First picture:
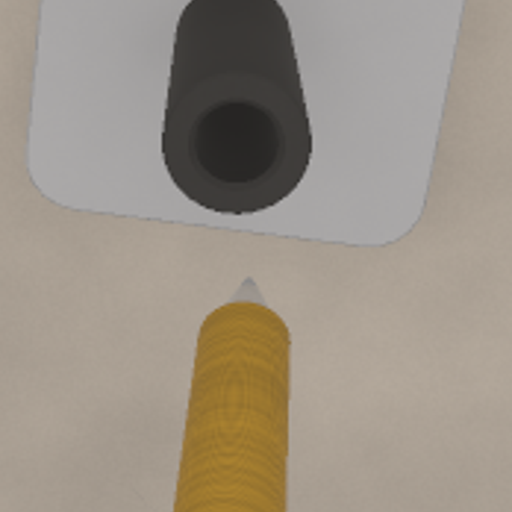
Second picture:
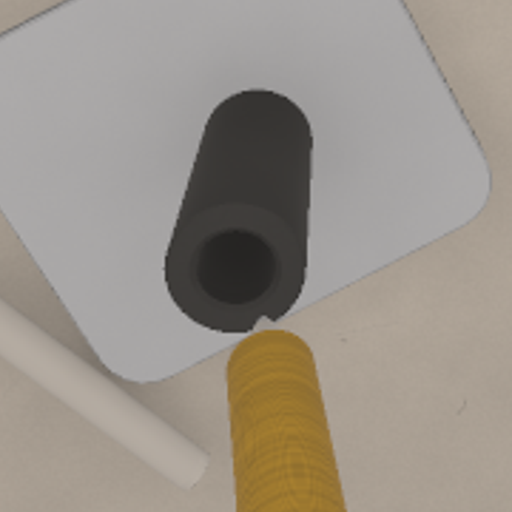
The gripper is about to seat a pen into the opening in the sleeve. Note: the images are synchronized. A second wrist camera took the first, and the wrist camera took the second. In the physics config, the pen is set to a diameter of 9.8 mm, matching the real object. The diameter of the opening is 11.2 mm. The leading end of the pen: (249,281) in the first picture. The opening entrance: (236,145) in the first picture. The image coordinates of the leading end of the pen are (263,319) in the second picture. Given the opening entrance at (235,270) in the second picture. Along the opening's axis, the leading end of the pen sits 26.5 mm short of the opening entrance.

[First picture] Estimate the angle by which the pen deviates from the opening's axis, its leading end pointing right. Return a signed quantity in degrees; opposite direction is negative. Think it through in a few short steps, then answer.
Leading end at (249,281)
30 mm back along its center line: (235,440)
If it were straight, that would be at (255,415)
The difference has a component of 20.9 px left
At about 10.69 px/mm, that's 20.9 / 10.69 = 2.0 mm
Its tail end leans asin(2.0 / 30) = 4° that way, so its leading end points right
Final answer: +4
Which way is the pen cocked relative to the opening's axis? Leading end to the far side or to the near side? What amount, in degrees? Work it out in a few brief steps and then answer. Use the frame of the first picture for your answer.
If it were straight, the pen would be seen about 24° from end-on
It's seen about 30° from end-on
Its tail end leans 30 - 24 = 6° to the far side, so its leading end points to the near side
Final answer: 6° to the near side
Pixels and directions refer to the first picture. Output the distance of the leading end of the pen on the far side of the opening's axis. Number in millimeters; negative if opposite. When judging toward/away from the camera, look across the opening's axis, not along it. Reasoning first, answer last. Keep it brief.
The first picture: leading end at (249,281), opening at (236,145)
The second picture: leading end at (263,319), opening at (235,270)
Let g be the gap along the axis, d the offset away from the first picture's camera, and s the offset to the right in the first picture
s ≈ 0.8 mm
In the first picture it looks 15.6 mm out along the axis: 0.32 g + 0.95 d - 0.01 s = 15.6
In the second picture it looks 5.3 mm out along the axis: 0.41 g - 0.68 d - 0.6 s = 5.3
Solving: g = 26.5 mm, d = 7.5 mm
Final answer: +7.5
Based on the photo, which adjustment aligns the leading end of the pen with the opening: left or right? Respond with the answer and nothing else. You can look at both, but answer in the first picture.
left
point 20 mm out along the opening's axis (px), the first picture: (238,200)
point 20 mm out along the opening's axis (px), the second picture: (224,335)
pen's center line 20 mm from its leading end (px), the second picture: (275,401)
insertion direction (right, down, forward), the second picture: [-0.12, -0.24, 0.96]
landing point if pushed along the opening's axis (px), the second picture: (273,234)
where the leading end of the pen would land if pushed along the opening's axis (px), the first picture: (245,198)
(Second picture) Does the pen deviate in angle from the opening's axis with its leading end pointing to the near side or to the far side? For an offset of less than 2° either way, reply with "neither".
neither
